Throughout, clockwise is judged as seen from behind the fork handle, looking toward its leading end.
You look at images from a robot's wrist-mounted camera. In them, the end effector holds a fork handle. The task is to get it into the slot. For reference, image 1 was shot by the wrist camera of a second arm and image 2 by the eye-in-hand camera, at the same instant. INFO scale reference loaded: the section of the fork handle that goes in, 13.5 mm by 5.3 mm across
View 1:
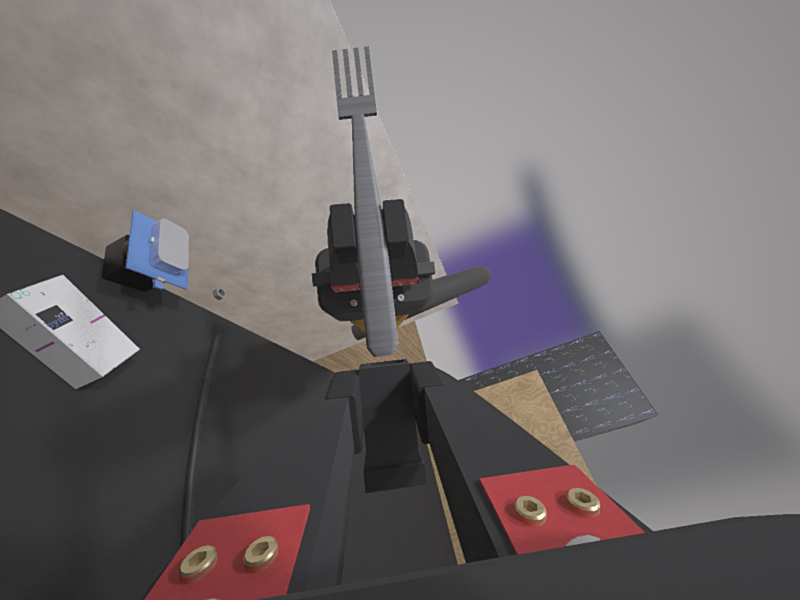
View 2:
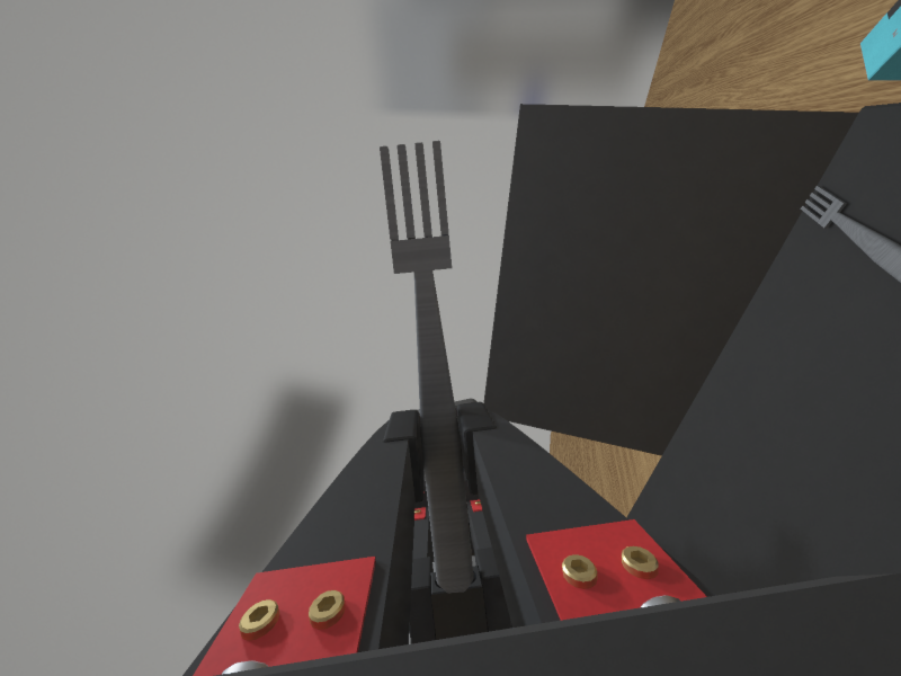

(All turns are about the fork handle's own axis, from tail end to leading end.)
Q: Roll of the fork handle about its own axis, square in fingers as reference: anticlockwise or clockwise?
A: Clockwise
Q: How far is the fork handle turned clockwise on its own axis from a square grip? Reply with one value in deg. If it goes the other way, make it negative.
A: 4
